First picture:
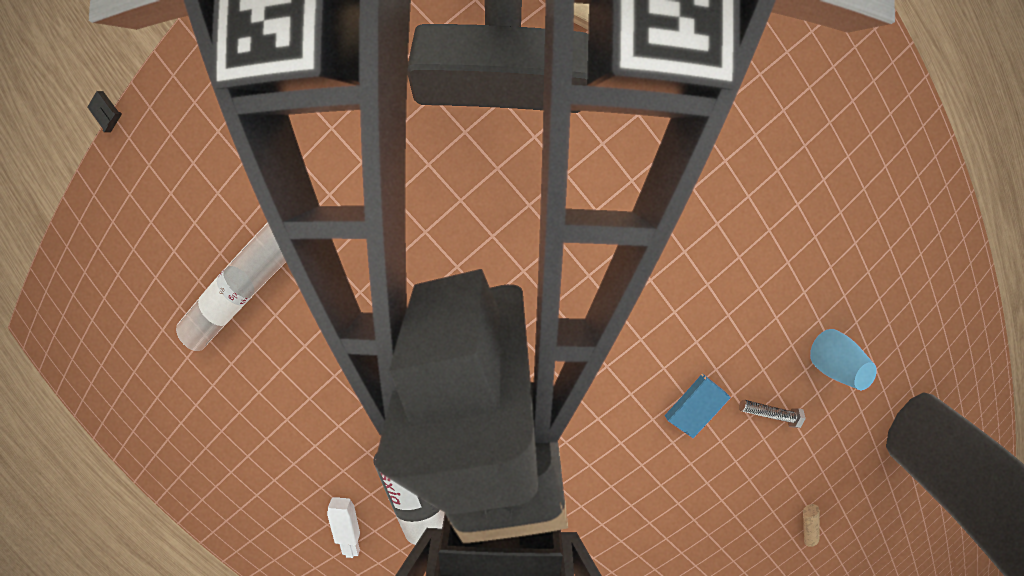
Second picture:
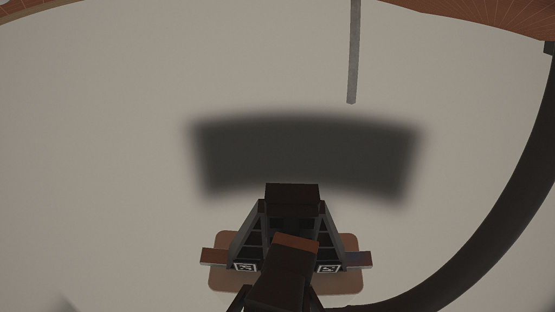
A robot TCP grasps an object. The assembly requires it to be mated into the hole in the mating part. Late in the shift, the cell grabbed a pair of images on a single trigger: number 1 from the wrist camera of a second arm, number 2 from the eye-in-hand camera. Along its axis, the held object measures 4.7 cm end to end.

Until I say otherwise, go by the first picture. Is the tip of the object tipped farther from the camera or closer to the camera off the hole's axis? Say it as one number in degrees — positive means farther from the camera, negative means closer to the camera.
+13
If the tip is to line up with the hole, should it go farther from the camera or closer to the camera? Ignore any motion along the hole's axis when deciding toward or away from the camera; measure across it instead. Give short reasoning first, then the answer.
The first picture: tip at (514, 496), hole at (501, 512)
The second picture: tip at (296, 246), hole at (291, 233)
Let g be the gap along the axis, d the offset away from the first picture's camera, and s the offset to the right in the first picture
s ≈ 2.7 mm
In the first picture it looks 3.4 mm out along the axis: 0.72 g + 0.7 d - 0.01 s = 3.4
In the second picture it looks 6.5 mm out along the axis: 0.75 g - 0.66 d + 0.04 s = 6.5
Solving: g = 6.7 mm, d = -2.0 mm
So: farther
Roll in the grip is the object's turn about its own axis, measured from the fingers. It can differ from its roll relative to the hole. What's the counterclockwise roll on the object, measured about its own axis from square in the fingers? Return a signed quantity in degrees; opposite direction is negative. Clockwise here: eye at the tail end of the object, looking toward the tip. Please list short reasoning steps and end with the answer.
Across its tip, its midline runs from (469, 503) to (561, 488)
Square in the fingers, that would run from (469, 502) to (562, 489)
So it's rolled about 2° counterclockwise
So: +2
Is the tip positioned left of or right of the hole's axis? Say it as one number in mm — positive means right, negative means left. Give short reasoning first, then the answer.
Tip at (514, 496), hole at (501, 512)
Gap along the axis ≈ 6.7 mm
Pushed straight in, it lands at (513, 519)
Its miss has a component of 12.3 px right
Scale that way ≈ 4.62 px/mm
Offset = 12.3 / 4.62 = 2.7 mm
So: +2.7
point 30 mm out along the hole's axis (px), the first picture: (504, 397)
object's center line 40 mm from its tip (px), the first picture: (454, 350)
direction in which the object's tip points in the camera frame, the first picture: [0.25, 0.84, 0.49]
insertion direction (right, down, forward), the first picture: [-0.02, 0.95, 0.31]
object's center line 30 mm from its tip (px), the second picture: (278, 302)
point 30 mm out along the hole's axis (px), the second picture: (291, 284)
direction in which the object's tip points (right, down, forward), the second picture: [0.30, -0.67, 0.68]
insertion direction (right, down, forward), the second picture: [0.04, -0.53, 0.85]
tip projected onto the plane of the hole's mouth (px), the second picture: (296, 236)
